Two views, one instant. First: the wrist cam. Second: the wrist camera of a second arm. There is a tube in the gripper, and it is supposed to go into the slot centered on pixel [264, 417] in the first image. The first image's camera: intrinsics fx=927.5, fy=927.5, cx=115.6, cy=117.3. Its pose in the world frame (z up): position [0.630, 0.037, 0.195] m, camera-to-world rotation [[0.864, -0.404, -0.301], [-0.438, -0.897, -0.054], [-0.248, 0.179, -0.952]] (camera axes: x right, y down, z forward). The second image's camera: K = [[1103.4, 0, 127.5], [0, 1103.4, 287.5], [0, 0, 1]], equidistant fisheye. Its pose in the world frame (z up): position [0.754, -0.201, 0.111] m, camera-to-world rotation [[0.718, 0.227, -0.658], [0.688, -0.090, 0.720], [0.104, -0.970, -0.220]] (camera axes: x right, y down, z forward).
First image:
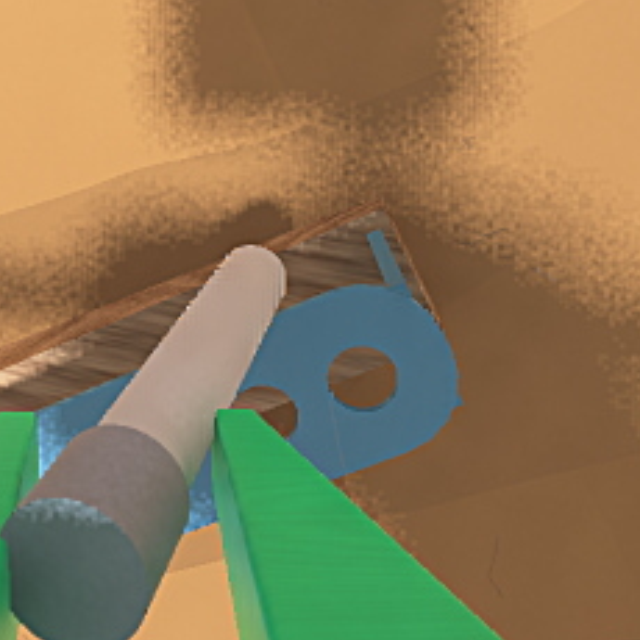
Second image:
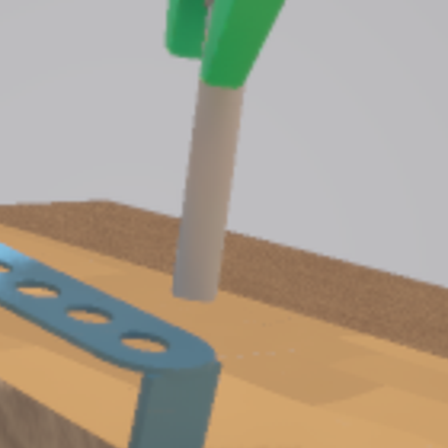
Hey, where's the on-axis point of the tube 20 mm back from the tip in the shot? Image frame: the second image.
(204, 214)
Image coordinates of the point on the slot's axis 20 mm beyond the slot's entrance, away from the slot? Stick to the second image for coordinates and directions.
(103, 229)
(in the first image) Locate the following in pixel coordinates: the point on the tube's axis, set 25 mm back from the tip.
(221, 329)
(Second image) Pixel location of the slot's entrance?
(88, 313)
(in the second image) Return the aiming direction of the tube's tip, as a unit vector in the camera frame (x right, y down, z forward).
[-0.13, 0.98, 0.14]
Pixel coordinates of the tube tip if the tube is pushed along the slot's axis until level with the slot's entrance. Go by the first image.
(254, 267)
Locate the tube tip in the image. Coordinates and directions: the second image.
(193, 297)
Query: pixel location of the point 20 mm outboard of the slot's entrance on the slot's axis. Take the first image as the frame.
(263, 478)
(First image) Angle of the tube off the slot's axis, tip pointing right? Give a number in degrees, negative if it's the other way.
9
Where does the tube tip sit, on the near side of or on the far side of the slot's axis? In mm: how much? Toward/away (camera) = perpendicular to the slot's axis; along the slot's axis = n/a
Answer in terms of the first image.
Near side, 26.0 mm
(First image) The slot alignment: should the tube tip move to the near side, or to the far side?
Far side
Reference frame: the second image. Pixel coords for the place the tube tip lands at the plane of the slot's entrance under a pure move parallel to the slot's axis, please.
(189, 316)
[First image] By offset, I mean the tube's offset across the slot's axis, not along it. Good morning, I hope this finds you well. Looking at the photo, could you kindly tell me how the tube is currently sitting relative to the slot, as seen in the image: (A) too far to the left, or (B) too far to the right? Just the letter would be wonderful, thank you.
A
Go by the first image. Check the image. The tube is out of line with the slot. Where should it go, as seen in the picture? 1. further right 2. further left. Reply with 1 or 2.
1
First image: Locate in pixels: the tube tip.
(254, 276)
